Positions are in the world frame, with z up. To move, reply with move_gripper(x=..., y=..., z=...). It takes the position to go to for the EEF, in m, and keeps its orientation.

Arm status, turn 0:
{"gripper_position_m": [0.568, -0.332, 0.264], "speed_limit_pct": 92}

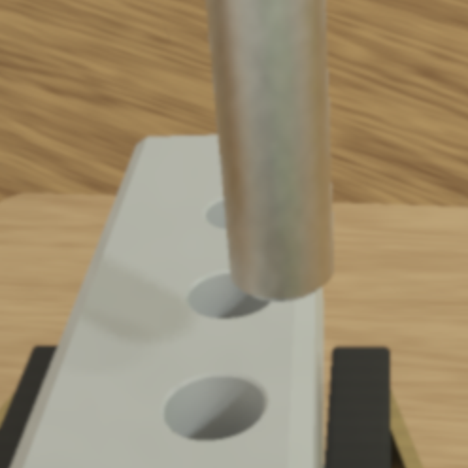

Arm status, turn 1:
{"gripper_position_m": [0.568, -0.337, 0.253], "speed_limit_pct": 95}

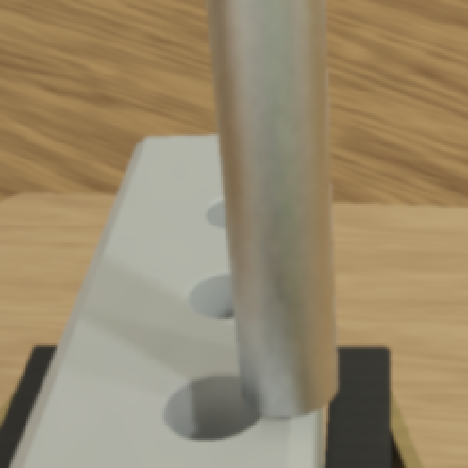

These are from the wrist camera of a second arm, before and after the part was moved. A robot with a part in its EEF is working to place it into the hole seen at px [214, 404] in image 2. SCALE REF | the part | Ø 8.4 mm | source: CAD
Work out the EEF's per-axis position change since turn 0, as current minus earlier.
[0.000, -0.005, -0.011]
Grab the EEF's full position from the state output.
[0.568, -0.337, 0.253]
